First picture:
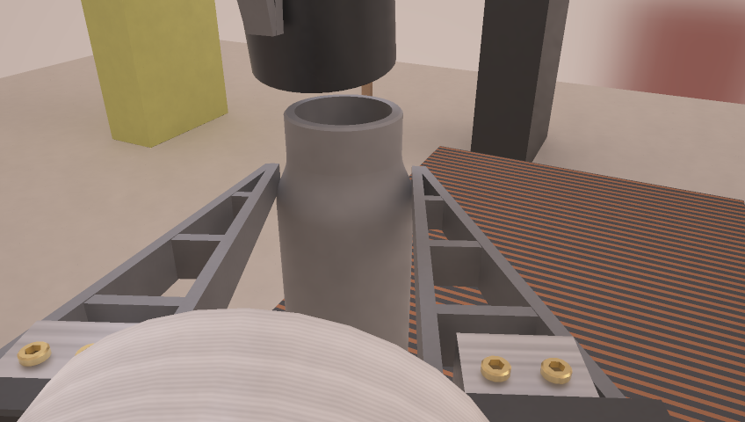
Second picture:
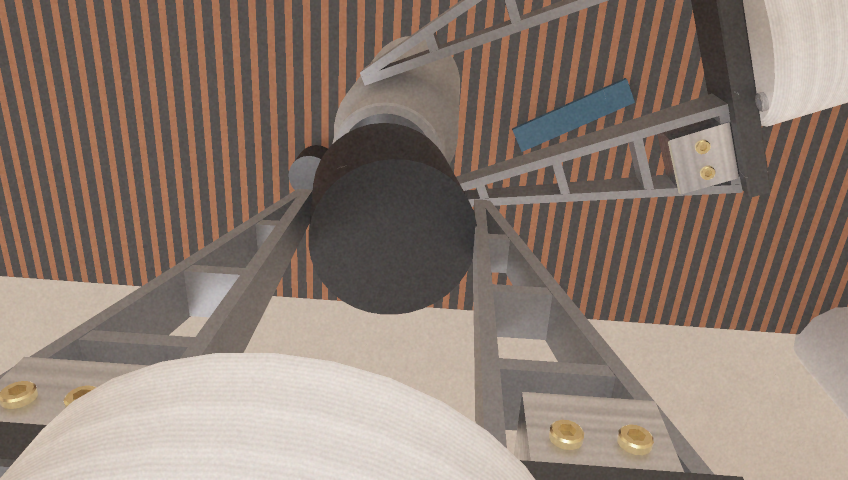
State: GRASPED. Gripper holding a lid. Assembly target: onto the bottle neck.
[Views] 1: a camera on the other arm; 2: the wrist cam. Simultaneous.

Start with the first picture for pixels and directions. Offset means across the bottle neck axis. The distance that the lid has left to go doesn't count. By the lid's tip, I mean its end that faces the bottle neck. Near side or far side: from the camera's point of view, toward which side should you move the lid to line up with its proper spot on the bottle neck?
Near side
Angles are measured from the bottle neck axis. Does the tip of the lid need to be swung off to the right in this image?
No.
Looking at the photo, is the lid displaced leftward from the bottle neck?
Yes
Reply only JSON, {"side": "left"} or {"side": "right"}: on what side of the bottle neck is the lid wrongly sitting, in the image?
{"side": "left"}
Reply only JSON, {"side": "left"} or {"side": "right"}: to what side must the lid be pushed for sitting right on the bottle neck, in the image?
{"side": "right"}
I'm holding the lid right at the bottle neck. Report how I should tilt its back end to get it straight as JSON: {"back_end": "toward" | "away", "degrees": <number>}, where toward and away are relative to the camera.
{"back_end": "away", "degrees": 10}
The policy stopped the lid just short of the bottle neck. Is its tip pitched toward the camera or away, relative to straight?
Its tip is pitched away from the camera.
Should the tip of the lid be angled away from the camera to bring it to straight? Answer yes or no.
no
